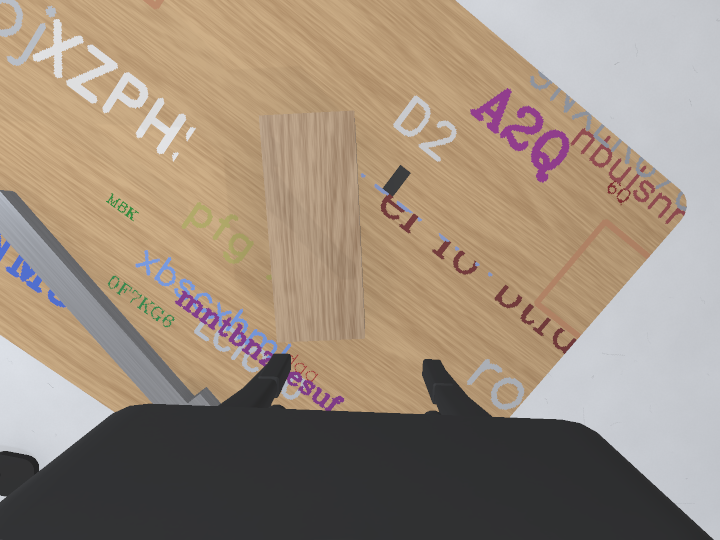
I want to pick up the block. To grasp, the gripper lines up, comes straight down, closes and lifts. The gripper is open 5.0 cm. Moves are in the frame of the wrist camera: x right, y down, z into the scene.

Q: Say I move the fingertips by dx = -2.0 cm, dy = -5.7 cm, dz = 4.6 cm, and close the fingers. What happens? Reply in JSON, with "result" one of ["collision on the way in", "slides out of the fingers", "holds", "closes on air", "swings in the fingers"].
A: {"result": "holds"}
